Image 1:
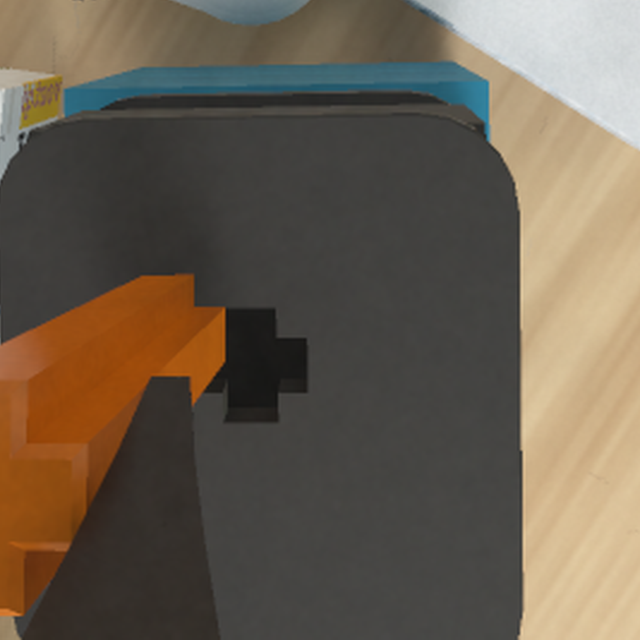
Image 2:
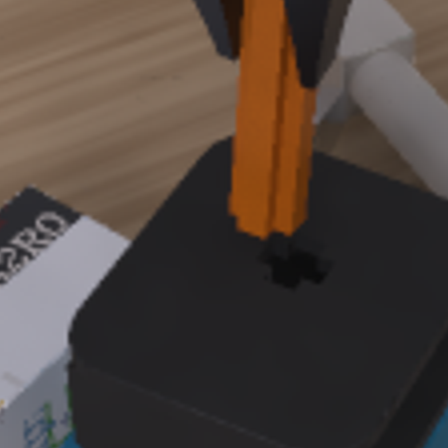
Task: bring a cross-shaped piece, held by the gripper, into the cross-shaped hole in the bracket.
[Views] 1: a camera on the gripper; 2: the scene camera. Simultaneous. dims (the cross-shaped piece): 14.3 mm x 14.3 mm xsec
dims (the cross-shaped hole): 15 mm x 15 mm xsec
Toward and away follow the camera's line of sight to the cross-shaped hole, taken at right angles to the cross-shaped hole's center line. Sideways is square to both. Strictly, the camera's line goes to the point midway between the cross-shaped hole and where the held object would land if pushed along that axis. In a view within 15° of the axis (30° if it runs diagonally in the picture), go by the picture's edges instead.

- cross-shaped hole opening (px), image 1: [249, 365]
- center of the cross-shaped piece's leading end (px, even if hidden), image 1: [170, 332]
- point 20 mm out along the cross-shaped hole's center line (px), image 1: [228, 435]
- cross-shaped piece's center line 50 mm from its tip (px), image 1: [29, 450]
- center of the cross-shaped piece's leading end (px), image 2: [267, 219]
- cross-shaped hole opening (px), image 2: [295, 261]
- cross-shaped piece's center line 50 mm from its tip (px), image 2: [284, 13]
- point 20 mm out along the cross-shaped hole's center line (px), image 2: [296, 193]
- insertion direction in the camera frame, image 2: [-0.09, 0.65, 0.75]
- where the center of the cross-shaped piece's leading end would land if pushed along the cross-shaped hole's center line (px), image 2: [267, 229]
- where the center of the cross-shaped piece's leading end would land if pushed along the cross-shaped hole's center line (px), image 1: [174, 324]

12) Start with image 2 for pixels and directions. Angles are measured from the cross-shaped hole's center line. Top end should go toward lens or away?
toward

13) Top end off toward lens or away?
away

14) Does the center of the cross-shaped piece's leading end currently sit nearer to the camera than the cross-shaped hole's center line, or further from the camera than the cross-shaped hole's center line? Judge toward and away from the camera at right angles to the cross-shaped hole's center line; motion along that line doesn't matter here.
further

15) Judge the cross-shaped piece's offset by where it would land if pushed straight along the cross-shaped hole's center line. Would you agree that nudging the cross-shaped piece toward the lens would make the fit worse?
No

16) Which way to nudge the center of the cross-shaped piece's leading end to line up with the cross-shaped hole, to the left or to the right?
right

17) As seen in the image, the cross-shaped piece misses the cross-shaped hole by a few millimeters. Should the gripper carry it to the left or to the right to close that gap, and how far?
To the right, 6 mm

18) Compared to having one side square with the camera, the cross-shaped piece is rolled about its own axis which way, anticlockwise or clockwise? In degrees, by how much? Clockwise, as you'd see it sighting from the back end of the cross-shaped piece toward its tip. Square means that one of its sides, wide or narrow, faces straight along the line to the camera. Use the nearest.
clockwise, 25 degrees

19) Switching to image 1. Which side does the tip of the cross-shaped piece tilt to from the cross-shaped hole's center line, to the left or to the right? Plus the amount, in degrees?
right, 4 degrees

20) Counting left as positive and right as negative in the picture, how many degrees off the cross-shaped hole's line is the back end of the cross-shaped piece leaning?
4°

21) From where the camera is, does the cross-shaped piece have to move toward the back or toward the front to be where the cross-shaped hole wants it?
back

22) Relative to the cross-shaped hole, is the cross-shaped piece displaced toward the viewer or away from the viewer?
Toward the viewer

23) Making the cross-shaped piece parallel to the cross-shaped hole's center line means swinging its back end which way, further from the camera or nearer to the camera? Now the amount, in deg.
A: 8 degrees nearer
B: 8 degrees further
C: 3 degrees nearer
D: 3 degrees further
B

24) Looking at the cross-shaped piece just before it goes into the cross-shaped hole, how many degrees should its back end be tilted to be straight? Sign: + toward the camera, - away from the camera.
-8°
